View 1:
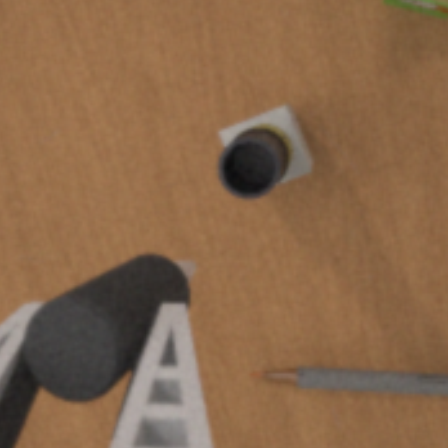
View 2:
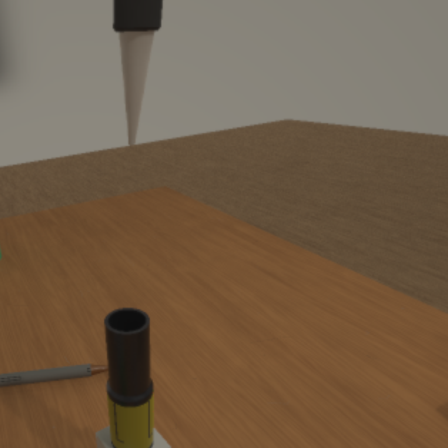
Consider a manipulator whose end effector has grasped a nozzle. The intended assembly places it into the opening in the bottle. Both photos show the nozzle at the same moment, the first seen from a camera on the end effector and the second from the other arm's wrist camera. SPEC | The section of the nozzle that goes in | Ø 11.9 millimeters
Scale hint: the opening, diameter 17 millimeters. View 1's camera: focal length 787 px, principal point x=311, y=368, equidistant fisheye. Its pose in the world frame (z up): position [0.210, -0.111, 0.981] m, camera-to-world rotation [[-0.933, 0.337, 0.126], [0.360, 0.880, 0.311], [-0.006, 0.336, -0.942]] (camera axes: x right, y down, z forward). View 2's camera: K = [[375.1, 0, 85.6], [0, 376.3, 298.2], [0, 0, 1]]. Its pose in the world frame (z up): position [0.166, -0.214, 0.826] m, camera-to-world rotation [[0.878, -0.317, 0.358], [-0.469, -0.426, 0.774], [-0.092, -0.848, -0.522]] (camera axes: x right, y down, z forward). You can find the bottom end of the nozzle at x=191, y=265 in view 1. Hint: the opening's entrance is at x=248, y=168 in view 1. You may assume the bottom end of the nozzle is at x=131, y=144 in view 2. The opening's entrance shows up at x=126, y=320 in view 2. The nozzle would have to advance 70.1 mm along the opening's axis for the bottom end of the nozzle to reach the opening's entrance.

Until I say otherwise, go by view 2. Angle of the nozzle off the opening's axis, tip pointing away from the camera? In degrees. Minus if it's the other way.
3
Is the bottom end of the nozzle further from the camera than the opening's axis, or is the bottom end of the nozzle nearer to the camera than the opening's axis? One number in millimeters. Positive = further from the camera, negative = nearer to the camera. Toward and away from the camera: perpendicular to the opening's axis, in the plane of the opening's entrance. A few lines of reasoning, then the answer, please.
Tip at x=131, y=144, opening at x=126, y=320
Gap along the axis ≈ 70.1 mm
Pushed straight in, it lands at x=135, y=298
Its miss has a component of 21.5 px further from the camera
Scale that way ≈ 1.19 px/mm
Offset = 21.5 / 1.19 = 18.1 mm
Final answer: 18.1
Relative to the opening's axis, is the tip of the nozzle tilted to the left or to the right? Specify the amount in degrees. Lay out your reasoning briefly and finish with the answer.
Tip at x=131, y=144
30 mm back along its center line: x=135, y=51
If it were straight, that would be at x=129, y=51
The difference has a component of 6.4 px to the right
At about 2.95 px/mm, that's 6.4 / 2.95 = 2.2 mm
Its rear end leans asin(2.2 / 30) = 4° that way, so its tip points to the left
Final answer: 4° left
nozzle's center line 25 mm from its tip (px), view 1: x=165, y=283
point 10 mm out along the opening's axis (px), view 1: x=246, y=171
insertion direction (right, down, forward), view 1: [0.01, -0.34, 0.94]
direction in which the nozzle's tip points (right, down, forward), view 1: [0.07, -0.28, 0.96]
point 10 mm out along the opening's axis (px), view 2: x=126, y=301
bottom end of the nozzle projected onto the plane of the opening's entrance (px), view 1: x=224, y=220
